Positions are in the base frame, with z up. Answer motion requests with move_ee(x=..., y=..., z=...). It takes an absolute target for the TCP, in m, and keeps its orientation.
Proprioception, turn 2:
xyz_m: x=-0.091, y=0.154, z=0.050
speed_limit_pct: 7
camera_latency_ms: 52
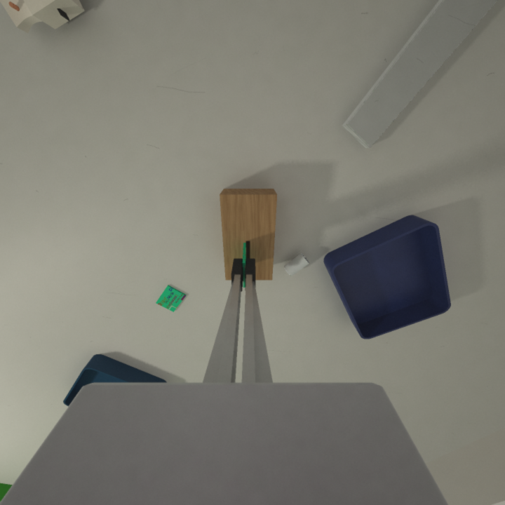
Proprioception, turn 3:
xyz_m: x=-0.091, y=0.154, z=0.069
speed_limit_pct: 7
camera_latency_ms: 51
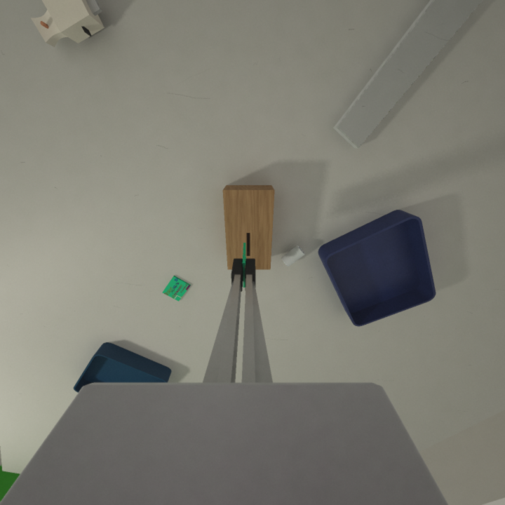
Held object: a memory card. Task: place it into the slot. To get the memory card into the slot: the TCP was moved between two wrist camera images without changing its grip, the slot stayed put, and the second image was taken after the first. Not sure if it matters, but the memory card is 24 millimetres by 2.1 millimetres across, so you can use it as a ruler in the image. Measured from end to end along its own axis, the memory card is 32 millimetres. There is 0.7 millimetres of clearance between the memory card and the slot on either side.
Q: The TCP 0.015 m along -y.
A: move_ee(x=-0.091, y=0.139, z=0.069)
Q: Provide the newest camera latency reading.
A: 51 ms
